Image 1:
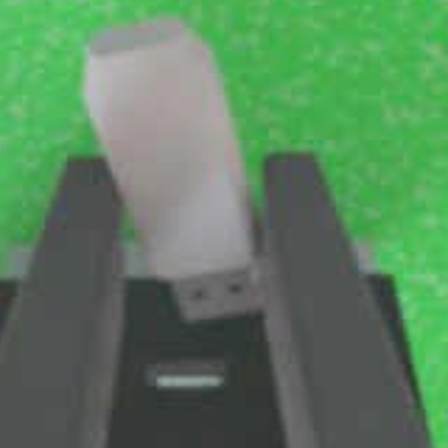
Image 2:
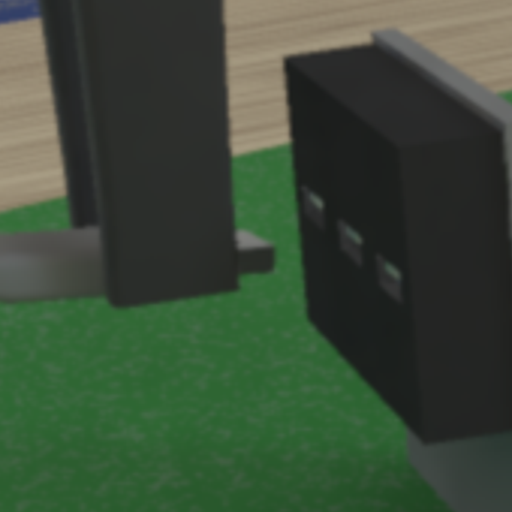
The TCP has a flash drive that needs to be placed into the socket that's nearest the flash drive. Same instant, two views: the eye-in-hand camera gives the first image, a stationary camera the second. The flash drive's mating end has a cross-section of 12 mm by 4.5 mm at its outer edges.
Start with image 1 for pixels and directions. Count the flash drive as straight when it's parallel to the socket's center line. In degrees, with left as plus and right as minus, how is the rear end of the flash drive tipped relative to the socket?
+12°
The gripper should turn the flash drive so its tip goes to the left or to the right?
So the tip goes to the left.
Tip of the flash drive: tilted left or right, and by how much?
Right by 12°
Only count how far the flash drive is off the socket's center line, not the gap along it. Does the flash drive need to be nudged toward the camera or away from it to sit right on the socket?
Toward it
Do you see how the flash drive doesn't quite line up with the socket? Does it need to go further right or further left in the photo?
It needs to go further left.
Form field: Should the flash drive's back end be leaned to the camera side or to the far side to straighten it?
The back end should be leaned 8° to the far side.
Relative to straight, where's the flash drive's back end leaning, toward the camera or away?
It's leaning toward the camera.
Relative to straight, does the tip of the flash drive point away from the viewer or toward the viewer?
away
